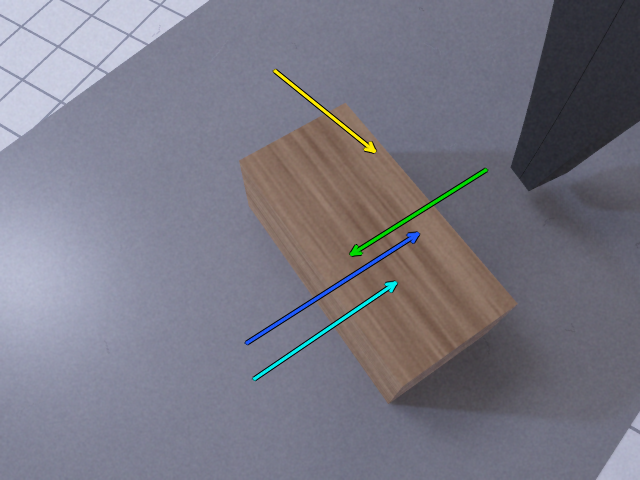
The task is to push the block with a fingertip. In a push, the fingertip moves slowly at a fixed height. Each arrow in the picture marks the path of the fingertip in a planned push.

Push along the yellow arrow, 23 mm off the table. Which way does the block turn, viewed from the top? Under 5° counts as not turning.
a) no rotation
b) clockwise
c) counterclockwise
b
